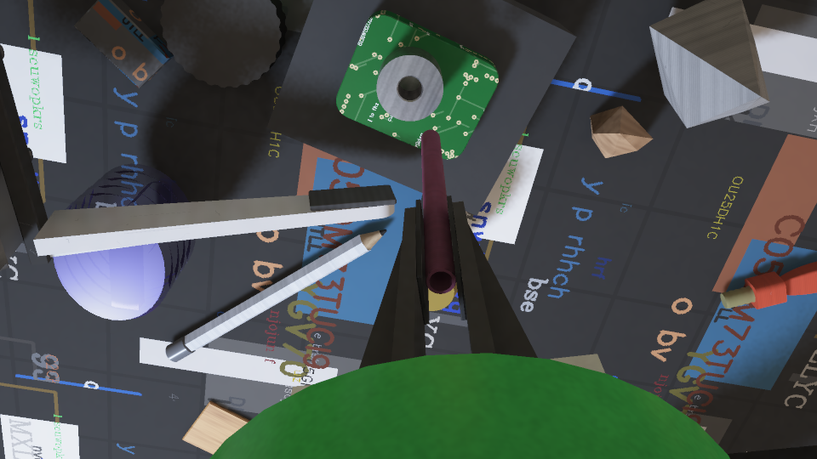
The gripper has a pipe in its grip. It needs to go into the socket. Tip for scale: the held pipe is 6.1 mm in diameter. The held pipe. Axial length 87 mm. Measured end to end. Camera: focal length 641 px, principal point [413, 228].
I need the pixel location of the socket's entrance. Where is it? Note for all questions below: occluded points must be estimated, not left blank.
[410, 88]
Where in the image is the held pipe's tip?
[430, 138]
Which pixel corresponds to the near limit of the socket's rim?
[409, 76]
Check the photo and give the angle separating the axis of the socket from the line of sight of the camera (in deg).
14
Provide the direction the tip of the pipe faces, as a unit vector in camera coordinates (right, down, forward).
[0.00, -0.45, 0.89]
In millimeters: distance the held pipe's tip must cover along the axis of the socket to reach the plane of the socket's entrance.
Hard to tell when looking along the axis: probably 0 to 17 mm. A side view would help.
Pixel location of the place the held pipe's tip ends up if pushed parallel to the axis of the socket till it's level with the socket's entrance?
[429, 127]
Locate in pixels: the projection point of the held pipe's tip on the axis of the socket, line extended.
[409, 98]
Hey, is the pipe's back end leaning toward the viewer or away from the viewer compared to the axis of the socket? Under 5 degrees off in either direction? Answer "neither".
neither
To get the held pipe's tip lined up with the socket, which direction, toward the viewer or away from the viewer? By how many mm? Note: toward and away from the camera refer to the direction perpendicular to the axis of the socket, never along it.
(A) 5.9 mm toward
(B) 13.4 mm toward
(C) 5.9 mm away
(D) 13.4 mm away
B
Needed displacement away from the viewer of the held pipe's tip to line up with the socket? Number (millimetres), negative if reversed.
-13.4
